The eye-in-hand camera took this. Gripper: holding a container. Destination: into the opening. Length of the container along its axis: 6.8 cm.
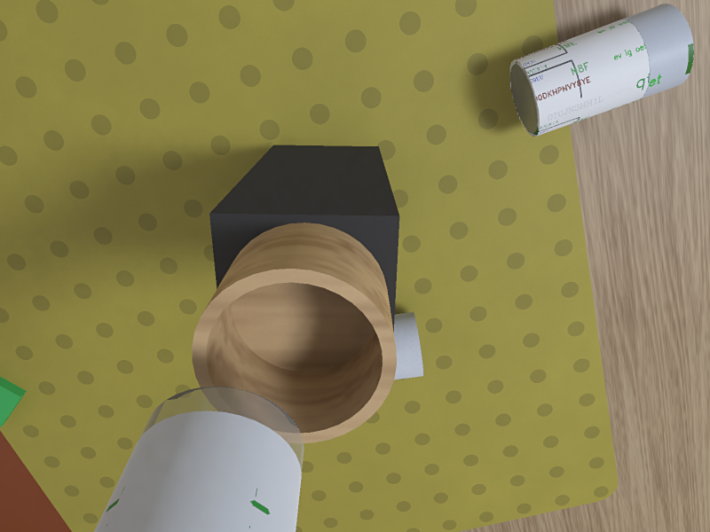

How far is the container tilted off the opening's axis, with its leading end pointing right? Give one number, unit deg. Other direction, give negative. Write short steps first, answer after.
Leading end at x=227, y=439
10 mm back along its center line: x=215, y=480
If it were straight, that would be at x=214, y=476
The difference has a component of 1.7 px right
At about 5.4 px/mm, that's 1.7 / 5.4 = 0.3 mm
Its tail end leans asin(0.3 / 10) = 2° that way, so its leading end points left
Answer: -2

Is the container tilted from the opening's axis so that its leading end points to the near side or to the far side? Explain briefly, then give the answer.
Leading end at x=227, y=439
10 mm back along its center line: x=215, y=480
If it were straight, that would be at x=214, y=476
The difference has a component of 4.0 px to the far side
At about 4.04 px/mm, that's 4.0 / 4.04 = 1.0 mm
Its tail end leans asin(1.0 / 10) = 6° that way, so its leading end points to the near side
Answer: near side

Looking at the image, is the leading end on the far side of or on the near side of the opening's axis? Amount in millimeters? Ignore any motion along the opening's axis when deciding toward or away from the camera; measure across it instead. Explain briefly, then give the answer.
Leading end at x=227, y=439, opening at x=294, y=362
Gap along the axis ≈ 12.8 mm
Pushed straight in, it lands at x=240, y=400
Its miss has a component of 49.0 px to the far side
Scale that way ≈ 3.7 px/mm
Offset = 49.0 / 3.7 = 13.2 mm
Answer: far side, 13.2 mm
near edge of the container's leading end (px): x=239, y=389
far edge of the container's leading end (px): x=216, y=483
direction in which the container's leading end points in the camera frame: [-0.01, -0.47, 0.88]
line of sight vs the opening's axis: 34°
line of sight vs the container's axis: 49°
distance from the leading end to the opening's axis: 16.4 mm
